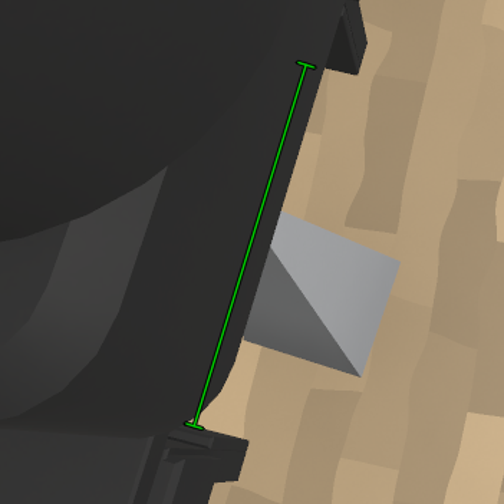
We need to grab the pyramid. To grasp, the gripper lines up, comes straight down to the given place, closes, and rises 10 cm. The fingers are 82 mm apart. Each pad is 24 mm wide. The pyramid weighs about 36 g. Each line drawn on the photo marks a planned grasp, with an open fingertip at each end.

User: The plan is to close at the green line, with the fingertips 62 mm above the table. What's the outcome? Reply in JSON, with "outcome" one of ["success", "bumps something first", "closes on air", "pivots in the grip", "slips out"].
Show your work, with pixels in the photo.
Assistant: Open fingertips: (194, 426) and (306, 64)
Way in: clear.
The fingers overlap it by 16 mm from their tips.
Width at the pads: 11 mm
Once gripped, the pads press on it about 10° from head-on.
Weight: about 36 g
Center of mass: (307, 282), 0 mm horizontally from the middle of where it's gripped
The pads can hold that.
Answer: {"outcome": "success"}
